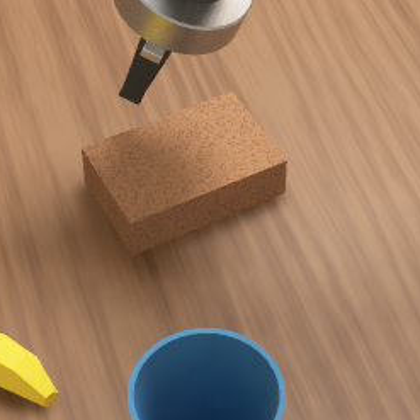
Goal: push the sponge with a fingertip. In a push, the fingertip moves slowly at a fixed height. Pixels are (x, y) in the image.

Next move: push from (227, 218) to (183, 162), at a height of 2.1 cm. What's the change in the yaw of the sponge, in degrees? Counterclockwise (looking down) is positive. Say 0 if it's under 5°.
0
